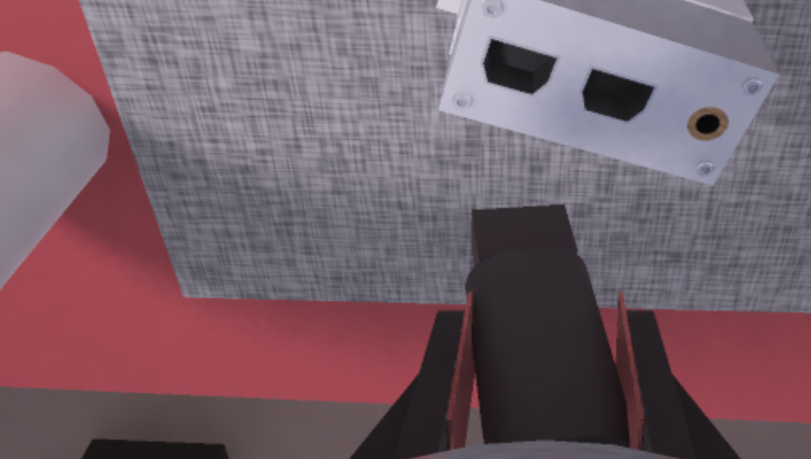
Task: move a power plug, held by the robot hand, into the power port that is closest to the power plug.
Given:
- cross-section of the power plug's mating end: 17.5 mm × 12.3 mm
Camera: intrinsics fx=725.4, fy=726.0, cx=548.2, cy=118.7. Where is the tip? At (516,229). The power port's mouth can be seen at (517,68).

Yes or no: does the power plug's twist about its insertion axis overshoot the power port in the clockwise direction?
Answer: No

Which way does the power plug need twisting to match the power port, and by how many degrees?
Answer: Clockwise, 14°

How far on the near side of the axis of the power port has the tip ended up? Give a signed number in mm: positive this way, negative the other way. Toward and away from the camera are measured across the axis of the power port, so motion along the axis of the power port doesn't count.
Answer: 2.5

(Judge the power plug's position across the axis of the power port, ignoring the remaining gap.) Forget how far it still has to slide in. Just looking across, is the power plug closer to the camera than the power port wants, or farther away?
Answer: closer

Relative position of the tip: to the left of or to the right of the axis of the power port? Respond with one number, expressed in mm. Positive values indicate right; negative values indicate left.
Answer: 1.9

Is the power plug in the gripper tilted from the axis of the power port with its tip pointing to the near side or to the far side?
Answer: Near side

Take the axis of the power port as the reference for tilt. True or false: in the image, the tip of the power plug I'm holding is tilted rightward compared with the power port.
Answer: False

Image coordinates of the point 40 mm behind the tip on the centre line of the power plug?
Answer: (556,424)

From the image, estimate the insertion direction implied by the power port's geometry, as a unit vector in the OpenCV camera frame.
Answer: [0.00, -0.56, 0.83]

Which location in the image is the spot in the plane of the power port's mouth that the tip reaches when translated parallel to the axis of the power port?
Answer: (524,61)

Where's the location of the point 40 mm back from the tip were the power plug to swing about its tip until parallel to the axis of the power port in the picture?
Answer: (506,419)
